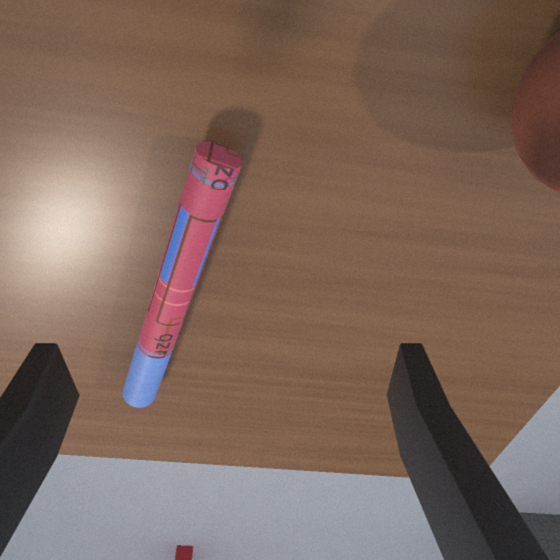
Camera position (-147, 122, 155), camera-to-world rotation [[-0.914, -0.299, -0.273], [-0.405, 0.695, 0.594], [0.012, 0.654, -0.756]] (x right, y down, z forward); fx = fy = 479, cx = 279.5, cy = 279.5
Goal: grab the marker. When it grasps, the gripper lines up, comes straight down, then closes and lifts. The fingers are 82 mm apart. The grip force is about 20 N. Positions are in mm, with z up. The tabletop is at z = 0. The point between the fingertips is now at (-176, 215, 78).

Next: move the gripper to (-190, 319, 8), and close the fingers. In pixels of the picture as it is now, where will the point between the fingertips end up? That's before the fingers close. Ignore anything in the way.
(195, 388)

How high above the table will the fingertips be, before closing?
8 mm

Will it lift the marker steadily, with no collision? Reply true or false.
true
